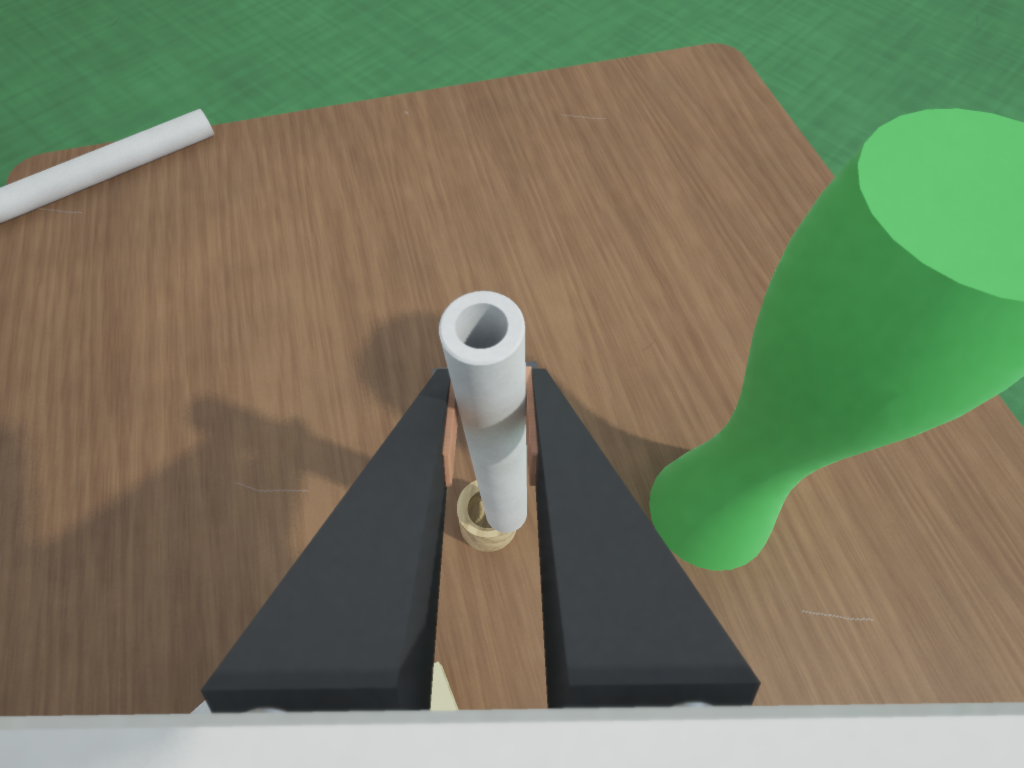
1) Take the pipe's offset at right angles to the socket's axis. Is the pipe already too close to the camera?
Yes

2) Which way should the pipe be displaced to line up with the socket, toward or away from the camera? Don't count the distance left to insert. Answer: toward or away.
away

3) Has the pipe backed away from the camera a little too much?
No

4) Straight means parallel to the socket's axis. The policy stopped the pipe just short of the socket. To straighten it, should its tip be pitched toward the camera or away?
Its tip should be pitched toward the camera.

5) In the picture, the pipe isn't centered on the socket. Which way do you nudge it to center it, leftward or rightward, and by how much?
Leftward, 5.9 mm

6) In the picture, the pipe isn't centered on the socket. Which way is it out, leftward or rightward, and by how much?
Rightward, 5.9 mm

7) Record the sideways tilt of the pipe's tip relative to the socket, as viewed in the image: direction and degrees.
Right, 2°
